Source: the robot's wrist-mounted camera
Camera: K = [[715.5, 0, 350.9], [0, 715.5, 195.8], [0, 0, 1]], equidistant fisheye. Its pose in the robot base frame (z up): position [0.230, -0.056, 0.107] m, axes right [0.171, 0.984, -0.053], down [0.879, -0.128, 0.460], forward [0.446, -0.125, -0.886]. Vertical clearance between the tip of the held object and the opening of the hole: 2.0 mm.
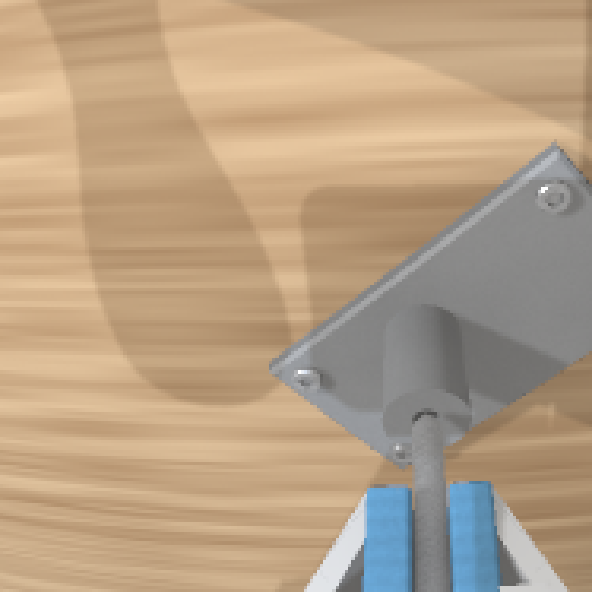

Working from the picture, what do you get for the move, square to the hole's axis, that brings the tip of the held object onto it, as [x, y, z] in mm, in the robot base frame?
[3.1, -0.2, 0.0]

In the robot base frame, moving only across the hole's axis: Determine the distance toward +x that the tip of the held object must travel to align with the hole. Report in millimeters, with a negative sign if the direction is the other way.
3.1
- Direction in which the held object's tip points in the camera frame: [0.06, -0.41, 0.91]

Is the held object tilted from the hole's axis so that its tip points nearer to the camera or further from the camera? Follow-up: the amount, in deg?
Further, 3 degrees
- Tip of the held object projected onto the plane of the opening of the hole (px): [426, 407]

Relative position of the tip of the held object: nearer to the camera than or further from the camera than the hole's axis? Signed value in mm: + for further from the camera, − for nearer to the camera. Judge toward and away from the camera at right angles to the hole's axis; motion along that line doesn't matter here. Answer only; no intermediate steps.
-3.1

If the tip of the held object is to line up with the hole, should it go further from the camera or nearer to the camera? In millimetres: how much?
Further, 3.1 mm

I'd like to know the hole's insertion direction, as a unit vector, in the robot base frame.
[0.00, 0.00, -1.00]
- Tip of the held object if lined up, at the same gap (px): [427, 430]

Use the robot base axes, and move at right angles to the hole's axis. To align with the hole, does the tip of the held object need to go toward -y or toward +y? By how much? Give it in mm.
-y, 0.2 mm
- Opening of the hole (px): [426, 421]
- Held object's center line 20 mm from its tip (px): [430, 515]
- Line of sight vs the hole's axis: 45 degrees

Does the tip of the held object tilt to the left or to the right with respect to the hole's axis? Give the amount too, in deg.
0 degrees
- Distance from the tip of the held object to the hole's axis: 3.1 mm
